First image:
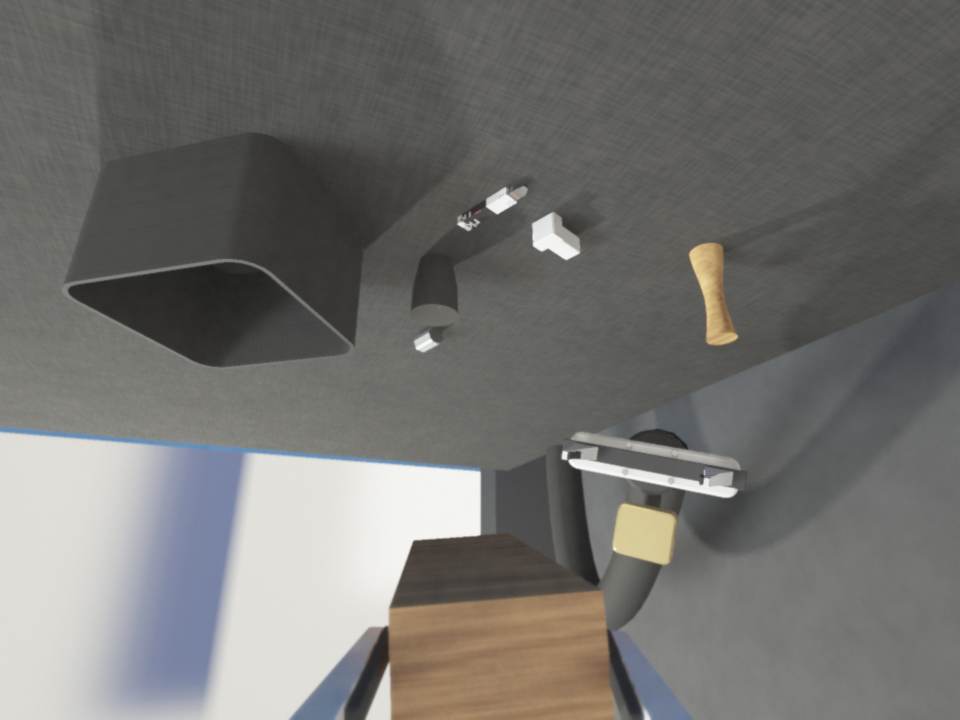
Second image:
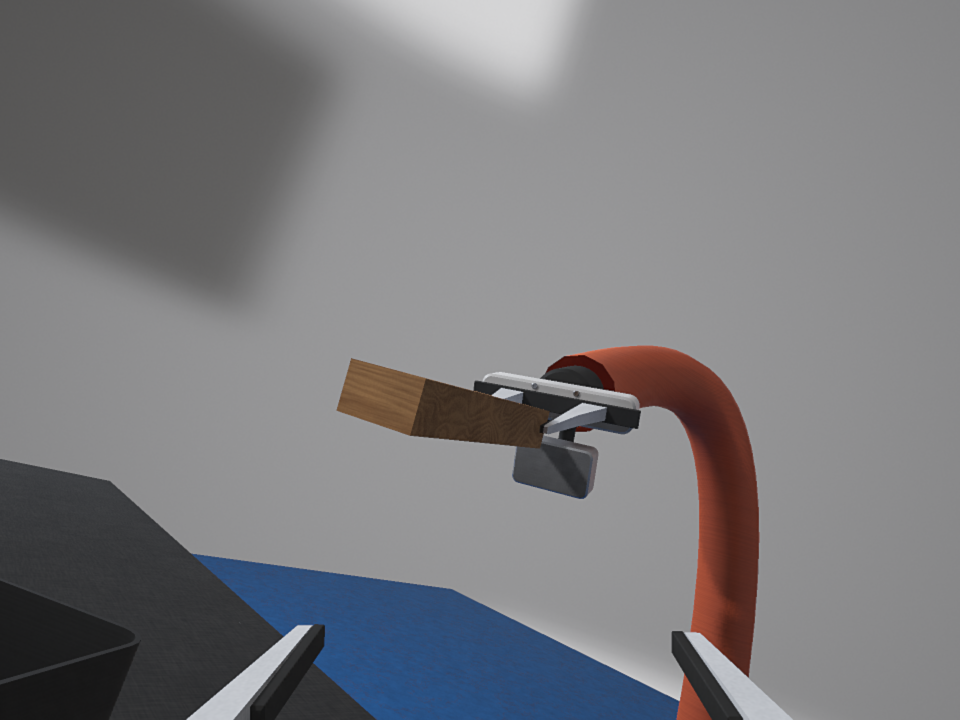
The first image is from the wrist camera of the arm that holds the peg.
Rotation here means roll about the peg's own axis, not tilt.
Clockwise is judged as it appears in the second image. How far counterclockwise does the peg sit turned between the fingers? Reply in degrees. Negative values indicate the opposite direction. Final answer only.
-4.1
